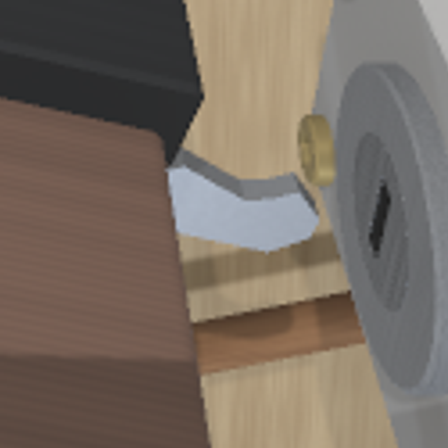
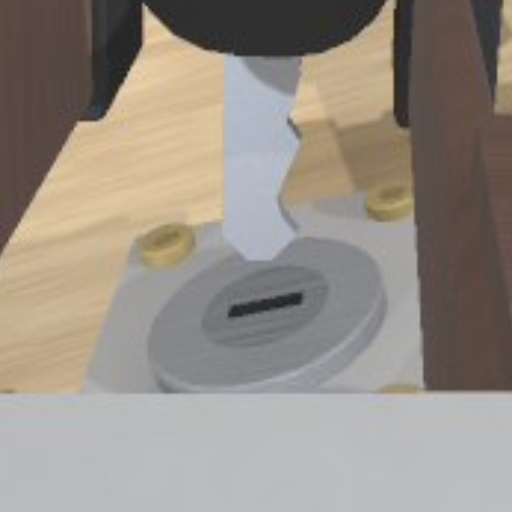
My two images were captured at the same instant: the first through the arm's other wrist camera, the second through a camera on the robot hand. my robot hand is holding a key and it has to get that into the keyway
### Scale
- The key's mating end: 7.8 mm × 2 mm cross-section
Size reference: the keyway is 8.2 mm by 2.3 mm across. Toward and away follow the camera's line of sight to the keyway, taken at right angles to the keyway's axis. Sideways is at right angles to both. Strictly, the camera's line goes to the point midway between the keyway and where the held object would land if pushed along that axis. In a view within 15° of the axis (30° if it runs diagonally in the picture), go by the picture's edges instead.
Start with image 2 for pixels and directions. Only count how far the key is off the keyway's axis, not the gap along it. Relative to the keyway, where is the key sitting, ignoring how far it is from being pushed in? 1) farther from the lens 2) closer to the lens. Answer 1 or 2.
2
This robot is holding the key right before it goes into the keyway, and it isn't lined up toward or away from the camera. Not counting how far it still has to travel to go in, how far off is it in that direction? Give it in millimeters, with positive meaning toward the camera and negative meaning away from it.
+1 mm
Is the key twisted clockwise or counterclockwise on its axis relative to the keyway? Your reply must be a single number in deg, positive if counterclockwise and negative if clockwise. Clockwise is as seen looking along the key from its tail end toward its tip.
0
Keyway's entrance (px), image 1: [380, 219]
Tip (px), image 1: [311, 218]
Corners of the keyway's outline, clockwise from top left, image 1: [383, 175], [391, 198], [376, 262], [368, 238]
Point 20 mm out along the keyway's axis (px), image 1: [160, 216]
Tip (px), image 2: [260, 255]
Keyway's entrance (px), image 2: [265, 305]
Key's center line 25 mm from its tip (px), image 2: [264, 33]
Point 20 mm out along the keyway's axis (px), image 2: [221, 141]
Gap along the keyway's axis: 7 mm
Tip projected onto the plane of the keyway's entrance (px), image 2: [274, 307]
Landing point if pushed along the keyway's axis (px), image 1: [384, 219]
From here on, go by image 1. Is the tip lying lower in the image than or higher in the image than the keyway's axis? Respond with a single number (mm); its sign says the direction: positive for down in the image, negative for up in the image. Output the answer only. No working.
0
